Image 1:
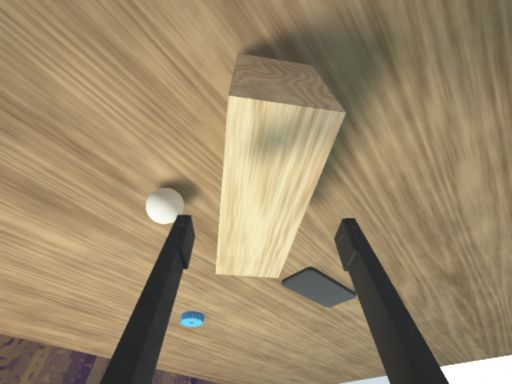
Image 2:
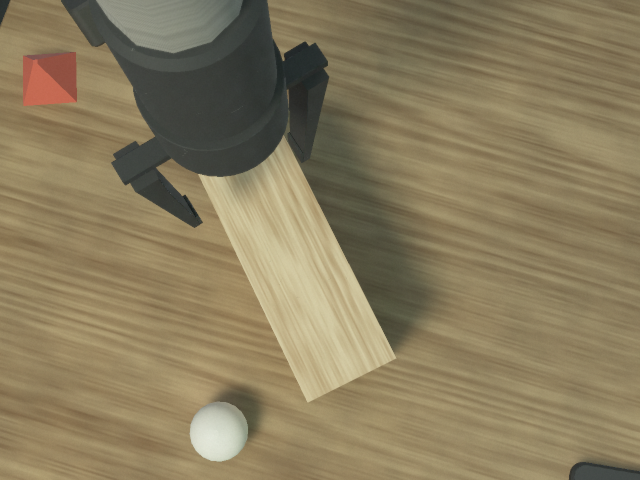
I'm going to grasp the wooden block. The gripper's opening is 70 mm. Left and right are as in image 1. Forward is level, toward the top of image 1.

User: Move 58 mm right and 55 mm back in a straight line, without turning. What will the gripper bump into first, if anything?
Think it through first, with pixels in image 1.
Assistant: Path of the gripper's tip: (266, 227) to (354, 282)
Height above the table: 149 mm to 149 mm
Nothing is in the way.
Answer: Nothing
